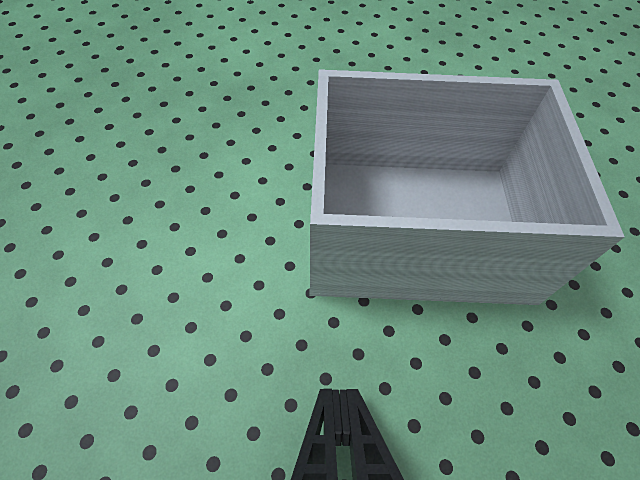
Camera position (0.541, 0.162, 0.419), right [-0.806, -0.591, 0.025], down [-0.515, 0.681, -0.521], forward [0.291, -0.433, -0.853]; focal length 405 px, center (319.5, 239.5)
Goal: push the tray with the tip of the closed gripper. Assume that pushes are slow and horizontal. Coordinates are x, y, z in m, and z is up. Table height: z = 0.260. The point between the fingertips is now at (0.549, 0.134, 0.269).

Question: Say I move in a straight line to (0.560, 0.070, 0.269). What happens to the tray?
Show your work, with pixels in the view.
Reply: The push goes from (338, 395) to (403, 254).
In the view, it goes mostly up.
The center of mass is at (428, 197). Projected to the push's height, it's at (420, 216).
The push's line passes through the center of mass.
Pushing up, through the center of mass, slides it with almost no turn.
Answer: It slides along with almost no turn.

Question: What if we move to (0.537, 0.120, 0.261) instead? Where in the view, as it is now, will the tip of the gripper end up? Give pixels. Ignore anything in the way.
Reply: (384, 389)
